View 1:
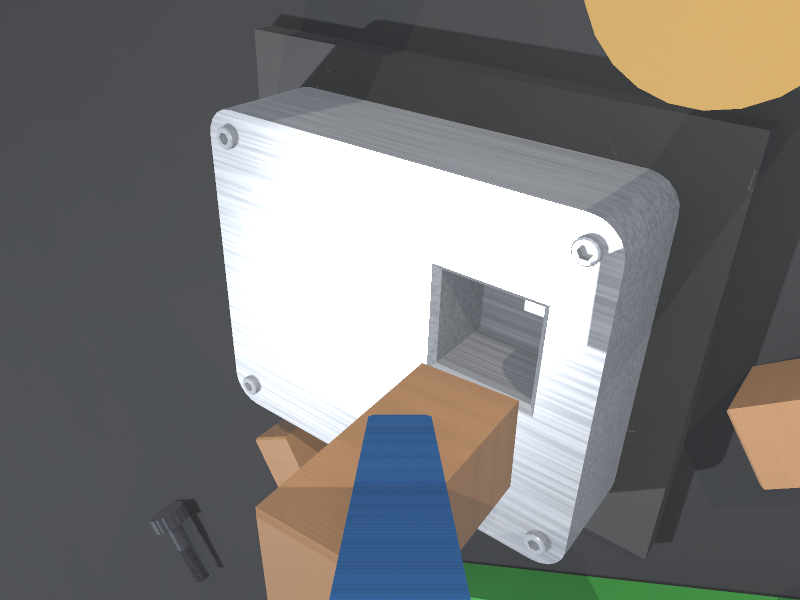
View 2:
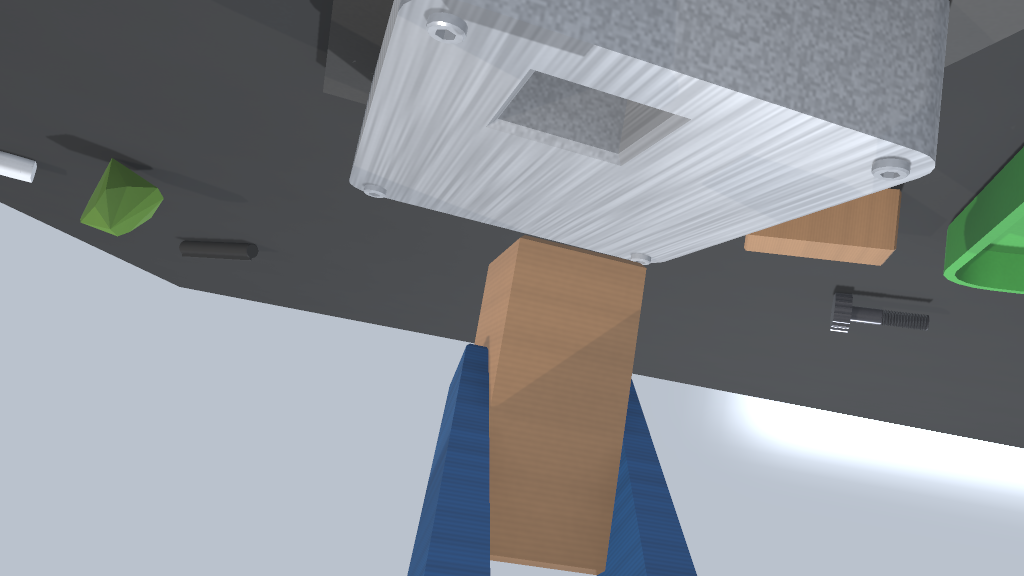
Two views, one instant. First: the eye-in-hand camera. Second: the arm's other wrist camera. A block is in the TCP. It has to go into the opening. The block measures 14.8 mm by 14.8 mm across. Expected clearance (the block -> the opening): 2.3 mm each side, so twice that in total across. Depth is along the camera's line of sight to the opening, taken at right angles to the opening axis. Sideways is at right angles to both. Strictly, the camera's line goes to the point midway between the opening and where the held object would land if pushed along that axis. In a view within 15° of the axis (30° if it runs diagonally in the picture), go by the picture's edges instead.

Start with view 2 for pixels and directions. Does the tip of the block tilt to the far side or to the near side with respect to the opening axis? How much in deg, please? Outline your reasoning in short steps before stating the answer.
If it were straight, the block would be seen about 77° from end-on
It's seen about 75° from end-on
Its rear end leans 77 - 75 = 2° to the near side, so its tip points to the far side
Final answer: 2 degrees to the far side
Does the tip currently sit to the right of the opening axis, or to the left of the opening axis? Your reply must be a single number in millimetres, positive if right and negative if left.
0.9
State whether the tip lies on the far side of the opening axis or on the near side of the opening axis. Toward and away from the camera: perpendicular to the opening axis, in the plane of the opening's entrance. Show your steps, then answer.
View 2: tip at (563, 261), opening at (581, 123)
View 1: tip at (468, 422), opening at (482, 340)
Let g be the gap along the axis, d the offset away from view 2's camera, and s the offset to the right in view 2
s ≈ 0.9 mm
In view 2 it looks 16.0 mm out along the axis: 0.92 g + 0.39 d = 16.0
In view 1 it looks 7.4 mm across the axis (down is positive): -0.6 d + 0.8 s = 7.4
Solving: g = 22.1 mm, d = -11.1 mm
Final answer: Near side
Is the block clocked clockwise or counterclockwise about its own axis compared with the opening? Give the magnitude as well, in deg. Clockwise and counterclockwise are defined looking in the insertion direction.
2 degrees counterclockwise
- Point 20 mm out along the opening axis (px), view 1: (412, 398)
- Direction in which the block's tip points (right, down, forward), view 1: [0.57, -0.41, 0.71]
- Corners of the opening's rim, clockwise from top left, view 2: (536, 75), (678, 119), (617, 161), (496, 126)
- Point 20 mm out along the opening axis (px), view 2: (556, 263)
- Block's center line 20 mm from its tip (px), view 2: (536, 430)
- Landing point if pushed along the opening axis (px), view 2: (594, 89)
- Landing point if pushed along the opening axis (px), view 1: (542, 351)
